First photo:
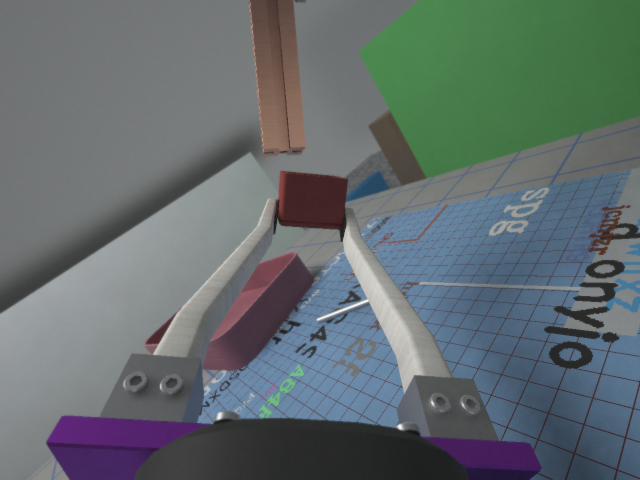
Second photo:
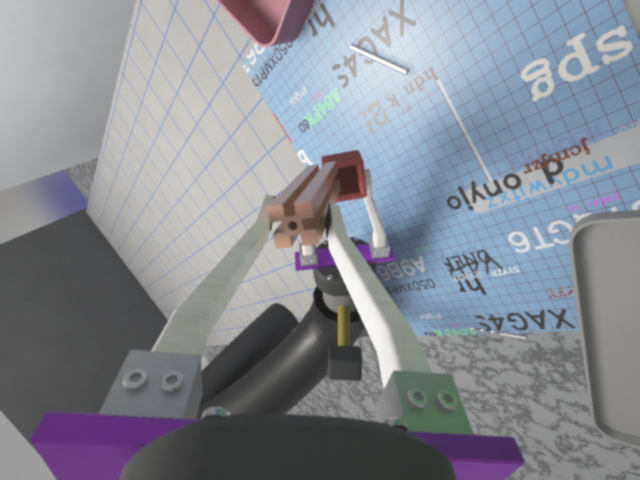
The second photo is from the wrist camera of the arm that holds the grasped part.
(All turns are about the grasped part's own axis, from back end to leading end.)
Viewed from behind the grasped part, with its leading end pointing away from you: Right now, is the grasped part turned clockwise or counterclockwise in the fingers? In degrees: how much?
19.5° counterclockwise
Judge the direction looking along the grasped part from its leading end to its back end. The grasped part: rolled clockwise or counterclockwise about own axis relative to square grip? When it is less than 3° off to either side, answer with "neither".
clockwise
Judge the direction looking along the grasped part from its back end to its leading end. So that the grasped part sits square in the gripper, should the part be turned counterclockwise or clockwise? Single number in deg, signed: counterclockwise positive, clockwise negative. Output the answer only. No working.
-19.5
